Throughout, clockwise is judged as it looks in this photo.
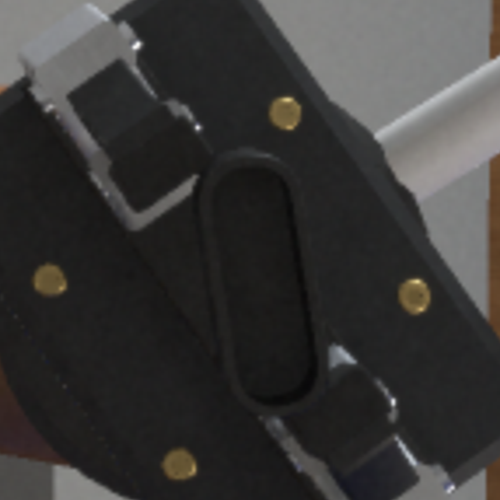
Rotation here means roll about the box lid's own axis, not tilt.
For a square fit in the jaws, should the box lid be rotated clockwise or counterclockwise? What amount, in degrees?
Counterclockwise, 26 deg
